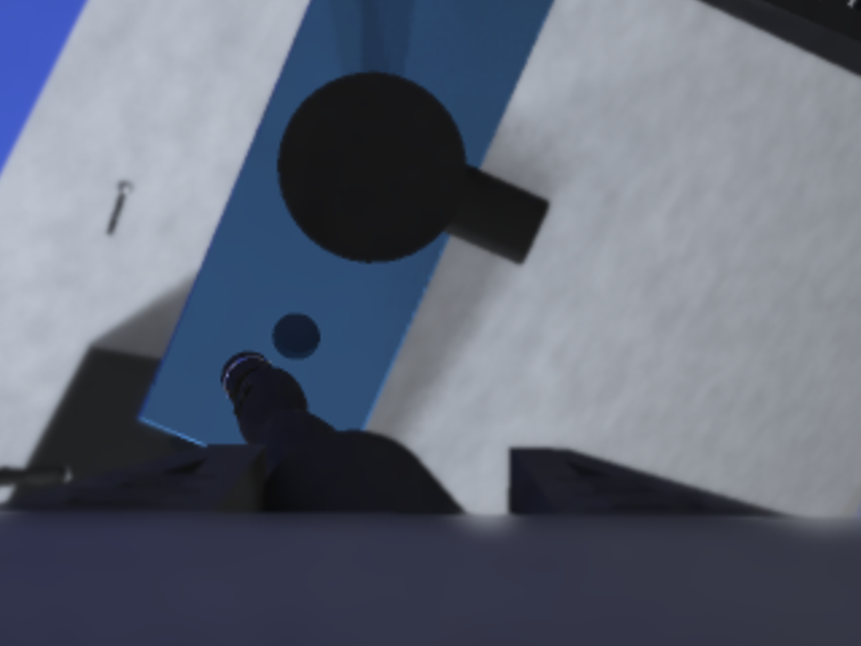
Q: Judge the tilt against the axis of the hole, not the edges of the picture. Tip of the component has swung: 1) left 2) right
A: 1

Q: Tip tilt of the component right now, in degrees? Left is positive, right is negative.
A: +15.1°

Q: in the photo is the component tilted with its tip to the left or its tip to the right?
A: left

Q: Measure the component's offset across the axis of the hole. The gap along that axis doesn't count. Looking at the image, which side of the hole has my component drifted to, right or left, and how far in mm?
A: Left, 3.8 mm

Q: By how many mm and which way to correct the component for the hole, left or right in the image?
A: 3.8 mm right

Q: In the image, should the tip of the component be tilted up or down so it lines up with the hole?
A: down

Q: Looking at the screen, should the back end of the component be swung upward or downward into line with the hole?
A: upward
